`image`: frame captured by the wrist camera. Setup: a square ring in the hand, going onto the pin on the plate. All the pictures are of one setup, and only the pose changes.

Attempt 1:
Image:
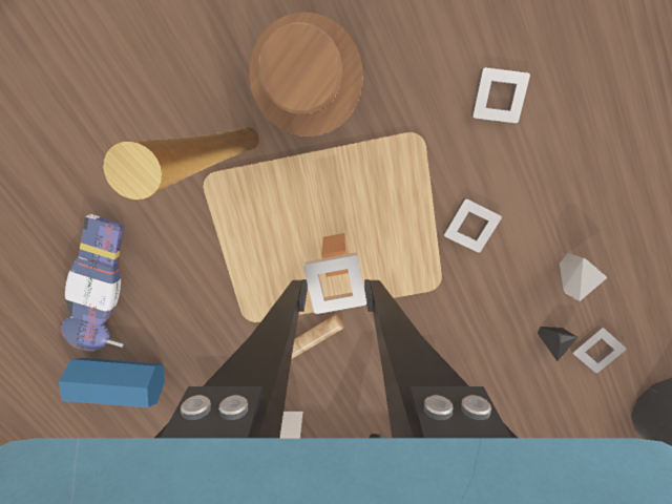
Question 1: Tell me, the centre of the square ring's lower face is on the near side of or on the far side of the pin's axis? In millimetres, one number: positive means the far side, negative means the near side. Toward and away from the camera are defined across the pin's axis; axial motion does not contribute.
0.0
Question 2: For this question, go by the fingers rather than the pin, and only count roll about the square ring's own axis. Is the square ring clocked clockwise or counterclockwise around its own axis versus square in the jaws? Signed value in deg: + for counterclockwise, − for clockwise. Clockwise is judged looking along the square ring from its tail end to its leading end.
11
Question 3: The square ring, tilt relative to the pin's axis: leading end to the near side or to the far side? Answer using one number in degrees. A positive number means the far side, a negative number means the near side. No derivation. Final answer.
0
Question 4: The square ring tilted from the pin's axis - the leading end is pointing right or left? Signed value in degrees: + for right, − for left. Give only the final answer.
0
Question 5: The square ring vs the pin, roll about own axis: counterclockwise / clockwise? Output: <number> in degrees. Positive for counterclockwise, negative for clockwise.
0
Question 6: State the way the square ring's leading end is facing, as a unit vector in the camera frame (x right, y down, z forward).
[0.00, -0.32, 0.95]
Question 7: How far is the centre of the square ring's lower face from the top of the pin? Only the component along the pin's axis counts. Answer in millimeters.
21.0 mm

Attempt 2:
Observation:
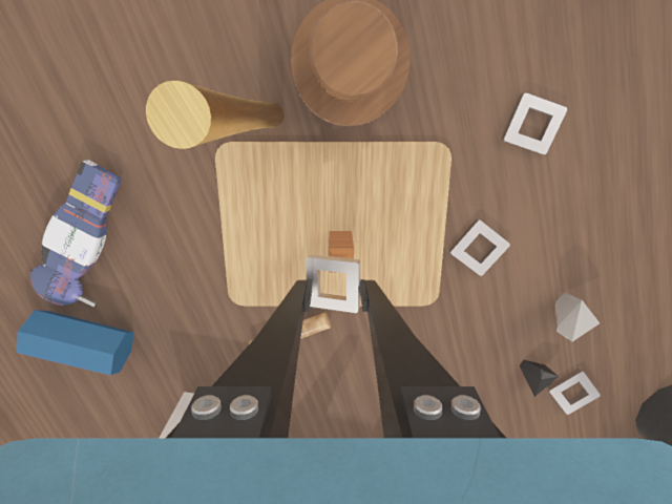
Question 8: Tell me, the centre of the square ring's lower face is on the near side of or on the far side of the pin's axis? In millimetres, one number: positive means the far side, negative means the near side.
4.2
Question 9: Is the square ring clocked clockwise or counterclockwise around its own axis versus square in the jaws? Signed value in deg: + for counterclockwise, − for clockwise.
0
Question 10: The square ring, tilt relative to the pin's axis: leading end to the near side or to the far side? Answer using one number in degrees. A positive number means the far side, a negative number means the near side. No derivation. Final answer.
-2
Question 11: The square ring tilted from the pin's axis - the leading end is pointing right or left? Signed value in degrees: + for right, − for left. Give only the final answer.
17
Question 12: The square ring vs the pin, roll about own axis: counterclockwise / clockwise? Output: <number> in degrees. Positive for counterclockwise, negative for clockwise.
0
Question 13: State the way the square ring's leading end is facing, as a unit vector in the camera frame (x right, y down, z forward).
[0.29, -0.34, 0.90]
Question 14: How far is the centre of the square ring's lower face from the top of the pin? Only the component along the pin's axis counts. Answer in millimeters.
14.1 mm

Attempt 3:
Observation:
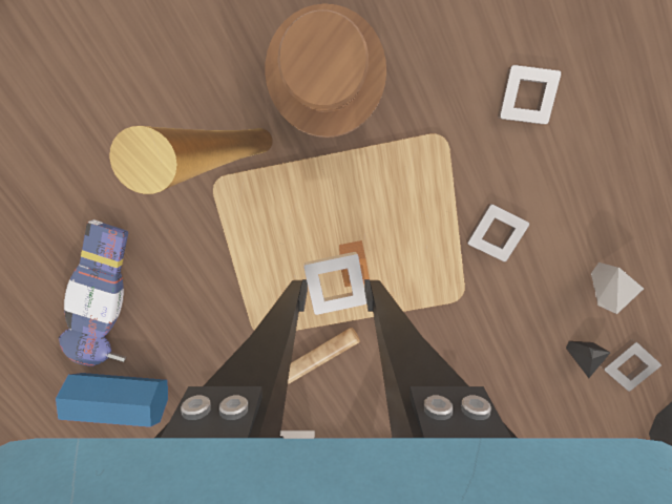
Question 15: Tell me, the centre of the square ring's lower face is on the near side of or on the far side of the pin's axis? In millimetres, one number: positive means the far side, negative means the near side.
0.7
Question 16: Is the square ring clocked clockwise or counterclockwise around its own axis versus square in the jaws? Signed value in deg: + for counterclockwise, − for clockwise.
11
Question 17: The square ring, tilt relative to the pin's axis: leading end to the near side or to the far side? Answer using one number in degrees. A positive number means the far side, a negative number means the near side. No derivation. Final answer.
1
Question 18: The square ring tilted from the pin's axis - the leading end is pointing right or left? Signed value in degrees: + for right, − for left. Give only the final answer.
-4
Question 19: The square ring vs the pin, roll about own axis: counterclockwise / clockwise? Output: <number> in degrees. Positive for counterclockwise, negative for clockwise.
0
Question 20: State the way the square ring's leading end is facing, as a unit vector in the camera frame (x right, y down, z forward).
[-0.07, -0.28, 0.96]
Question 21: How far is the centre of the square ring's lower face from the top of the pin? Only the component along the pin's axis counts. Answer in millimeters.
6.2 mm

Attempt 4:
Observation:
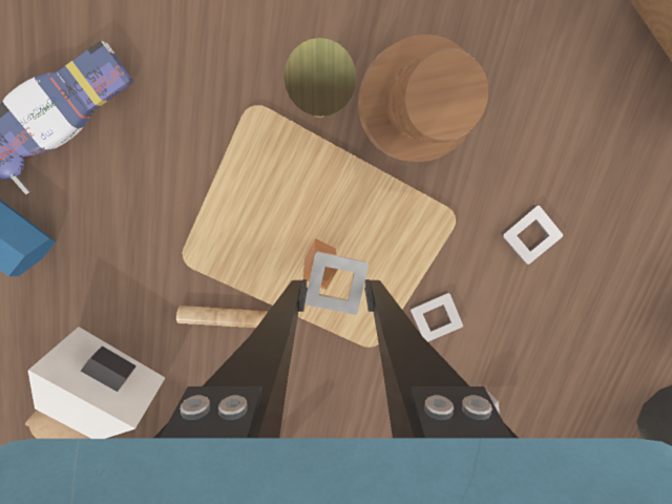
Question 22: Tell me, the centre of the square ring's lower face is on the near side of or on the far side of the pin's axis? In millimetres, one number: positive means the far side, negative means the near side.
1.7
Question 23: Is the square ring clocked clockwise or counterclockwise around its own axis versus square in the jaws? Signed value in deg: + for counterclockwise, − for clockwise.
-12
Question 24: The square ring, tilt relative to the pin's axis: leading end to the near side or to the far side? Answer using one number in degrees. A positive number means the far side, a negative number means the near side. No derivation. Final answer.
11
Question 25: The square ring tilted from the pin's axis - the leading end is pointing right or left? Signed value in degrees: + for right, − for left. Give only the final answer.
-1
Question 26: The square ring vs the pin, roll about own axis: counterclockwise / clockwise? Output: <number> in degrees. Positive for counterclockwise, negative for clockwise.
15
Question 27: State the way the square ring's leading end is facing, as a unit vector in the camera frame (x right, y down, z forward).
[-0.04, -0.12, 0.99]
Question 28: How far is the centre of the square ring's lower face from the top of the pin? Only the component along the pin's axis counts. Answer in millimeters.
5.6 mm
